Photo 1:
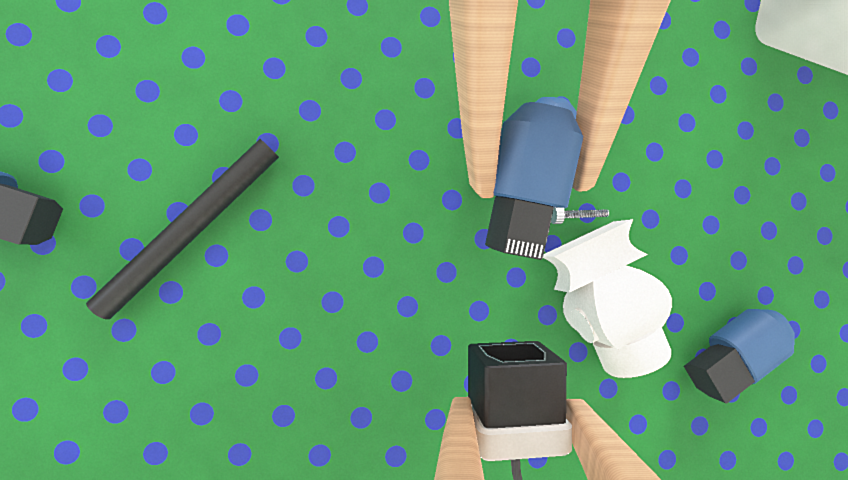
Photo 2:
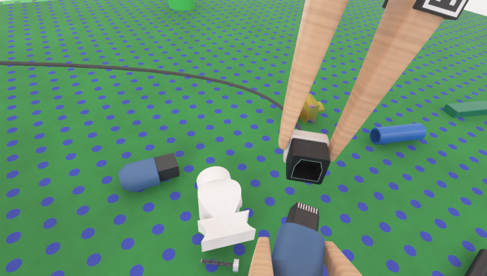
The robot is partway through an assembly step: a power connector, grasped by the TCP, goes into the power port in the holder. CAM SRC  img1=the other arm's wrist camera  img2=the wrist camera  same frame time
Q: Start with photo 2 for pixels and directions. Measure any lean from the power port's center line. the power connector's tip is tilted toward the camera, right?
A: no

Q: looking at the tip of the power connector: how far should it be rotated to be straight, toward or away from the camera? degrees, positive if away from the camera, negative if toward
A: -7°

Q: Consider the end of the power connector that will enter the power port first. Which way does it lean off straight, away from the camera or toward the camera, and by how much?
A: Away from the camera, 7°

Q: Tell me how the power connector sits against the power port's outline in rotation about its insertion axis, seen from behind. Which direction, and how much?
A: Clockwise, 2 degrees

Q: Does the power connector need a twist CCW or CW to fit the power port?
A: It needs a 2° twist CCW.

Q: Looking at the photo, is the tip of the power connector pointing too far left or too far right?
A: It's pointing too far right.

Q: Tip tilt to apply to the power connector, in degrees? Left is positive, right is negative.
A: +10°

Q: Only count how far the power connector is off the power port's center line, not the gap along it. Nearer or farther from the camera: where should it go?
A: nearer

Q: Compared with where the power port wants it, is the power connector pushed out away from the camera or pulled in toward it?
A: Pushed out

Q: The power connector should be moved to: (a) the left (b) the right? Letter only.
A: b
